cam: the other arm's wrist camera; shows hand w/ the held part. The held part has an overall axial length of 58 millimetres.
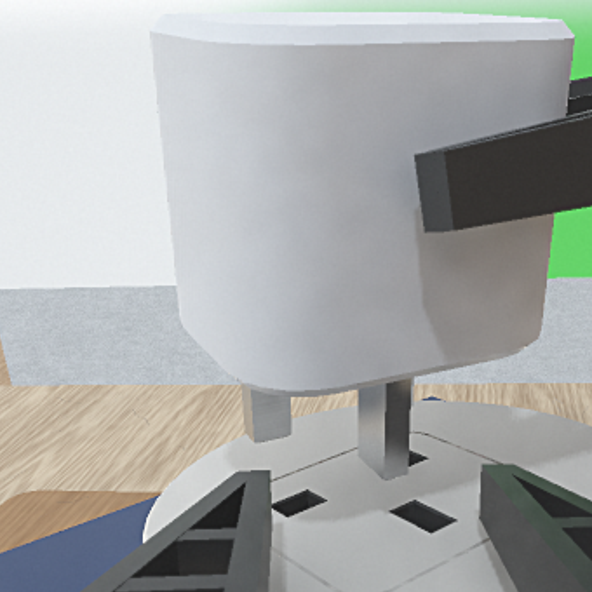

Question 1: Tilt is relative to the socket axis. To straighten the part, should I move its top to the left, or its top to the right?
Top to the left
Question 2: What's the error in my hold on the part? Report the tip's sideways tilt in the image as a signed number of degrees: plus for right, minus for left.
-3°
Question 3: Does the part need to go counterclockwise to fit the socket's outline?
Yes
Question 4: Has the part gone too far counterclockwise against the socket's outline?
No
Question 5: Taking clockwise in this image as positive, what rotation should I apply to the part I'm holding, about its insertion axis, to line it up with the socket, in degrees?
-12°
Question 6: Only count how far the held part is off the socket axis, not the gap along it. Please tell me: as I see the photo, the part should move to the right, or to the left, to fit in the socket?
To the right
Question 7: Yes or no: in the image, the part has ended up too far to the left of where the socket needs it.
Yes
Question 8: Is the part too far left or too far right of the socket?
left
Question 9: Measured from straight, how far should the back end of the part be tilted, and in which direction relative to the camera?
4°, away from the camera
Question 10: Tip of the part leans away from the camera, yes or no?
Yes
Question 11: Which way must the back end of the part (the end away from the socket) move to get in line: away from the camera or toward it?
Away from the camera
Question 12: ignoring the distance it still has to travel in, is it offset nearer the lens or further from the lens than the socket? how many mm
further from the lens, 1 mm
